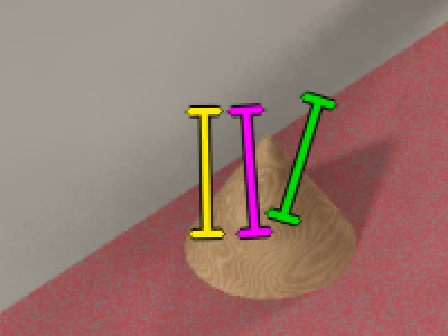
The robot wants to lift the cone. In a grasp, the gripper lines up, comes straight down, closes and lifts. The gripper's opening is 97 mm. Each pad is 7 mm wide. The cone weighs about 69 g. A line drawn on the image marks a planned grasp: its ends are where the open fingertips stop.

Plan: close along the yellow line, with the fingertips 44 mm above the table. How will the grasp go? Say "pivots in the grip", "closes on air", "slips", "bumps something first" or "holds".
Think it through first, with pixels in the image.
Open fingertips: (204, 111) and (206, 234)
Way in: clear.
Between the pads: nothing. They close 13 mm to the side of it.
Answer: closes on air
